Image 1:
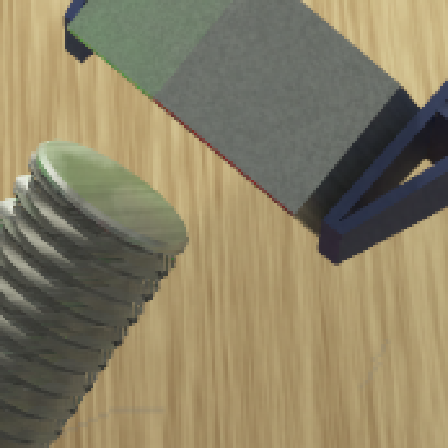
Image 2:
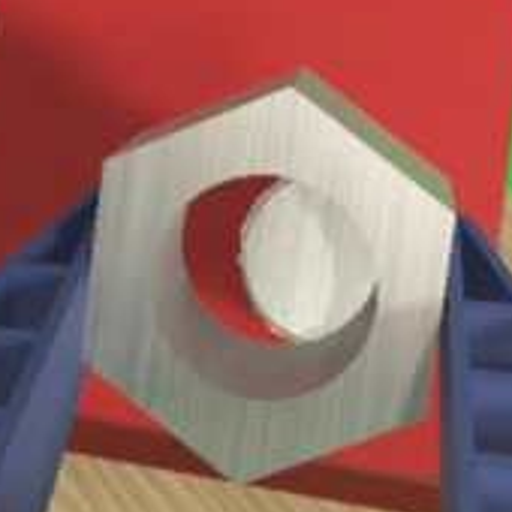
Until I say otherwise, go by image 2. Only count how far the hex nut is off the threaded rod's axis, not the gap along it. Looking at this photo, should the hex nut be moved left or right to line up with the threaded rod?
It should be moved right.
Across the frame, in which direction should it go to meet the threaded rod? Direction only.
right
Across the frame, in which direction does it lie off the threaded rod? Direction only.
left
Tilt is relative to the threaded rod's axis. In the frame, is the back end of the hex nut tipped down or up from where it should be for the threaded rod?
down
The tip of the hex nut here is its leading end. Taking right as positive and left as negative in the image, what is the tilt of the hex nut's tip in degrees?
2°
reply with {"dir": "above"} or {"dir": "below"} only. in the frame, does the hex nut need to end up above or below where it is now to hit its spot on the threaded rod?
{"dir": "below"}
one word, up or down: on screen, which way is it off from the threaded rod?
up
